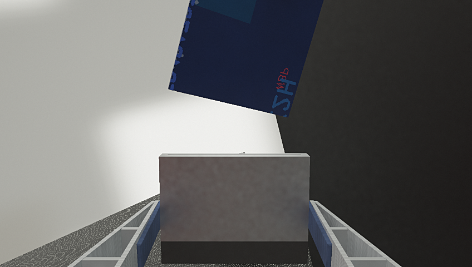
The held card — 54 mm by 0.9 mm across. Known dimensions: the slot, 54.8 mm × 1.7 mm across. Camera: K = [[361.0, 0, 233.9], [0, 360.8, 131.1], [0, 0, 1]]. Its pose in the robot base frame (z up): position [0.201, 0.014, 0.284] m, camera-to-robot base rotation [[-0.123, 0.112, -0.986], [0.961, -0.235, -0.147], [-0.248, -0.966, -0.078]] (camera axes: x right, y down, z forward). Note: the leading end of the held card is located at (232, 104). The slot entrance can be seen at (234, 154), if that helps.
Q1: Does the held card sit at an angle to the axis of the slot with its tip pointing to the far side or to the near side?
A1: far side
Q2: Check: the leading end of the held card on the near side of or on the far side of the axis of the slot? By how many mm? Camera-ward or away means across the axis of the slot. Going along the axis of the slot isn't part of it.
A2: Can't tell exactly from this view: probably between 3.0 mm to the near side and 7.0 mm to the far side. A closer look or another angle would help.
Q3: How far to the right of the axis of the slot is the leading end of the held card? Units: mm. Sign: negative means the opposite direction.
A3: -0.8
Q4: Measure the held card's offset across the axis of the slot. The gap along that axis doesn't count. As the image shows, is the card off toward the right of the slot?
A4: No
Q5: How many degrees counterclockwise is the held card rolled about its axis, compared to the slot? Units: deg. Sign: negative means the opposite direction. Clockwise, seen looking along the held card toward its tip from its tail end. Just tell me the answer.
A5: 23
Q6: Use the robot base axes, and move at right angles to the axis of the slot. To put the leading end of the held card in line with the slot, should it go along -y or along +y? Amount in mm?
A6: +y, 0.8 mm
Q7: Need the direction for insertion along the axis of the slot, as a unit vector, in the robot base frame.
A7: [0.00, -0.25, -0.97]
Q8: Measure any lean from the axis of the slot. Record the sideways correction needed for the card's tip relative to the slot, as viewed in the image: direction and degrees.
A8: Right, 15°
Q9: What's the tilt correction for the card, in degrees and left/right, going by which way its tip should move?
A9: 15° right
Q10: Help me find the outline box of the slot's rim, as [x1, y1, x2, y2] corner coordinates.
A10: [169, 154, 299, 155]
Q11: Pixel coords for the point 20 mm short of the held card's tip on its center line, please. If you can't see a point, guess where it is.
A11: (245, 56)
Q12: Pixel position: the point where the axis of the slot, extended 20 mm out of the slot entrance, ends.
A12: (234, 106)
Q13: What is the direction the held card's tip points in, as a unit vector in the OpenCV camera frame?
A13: [-0.27, 0.95, 0.16]
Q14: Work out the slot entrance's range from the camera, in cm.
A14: 14.9 cm
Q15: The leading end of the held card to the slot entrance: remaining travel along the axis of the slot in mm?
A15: 20.6 mm
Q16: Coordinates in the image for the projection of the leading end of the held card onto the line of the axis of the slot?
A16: (234, 104)
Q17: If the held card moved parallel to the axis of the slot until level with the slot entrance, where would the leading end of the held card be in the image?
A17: (232, 154)
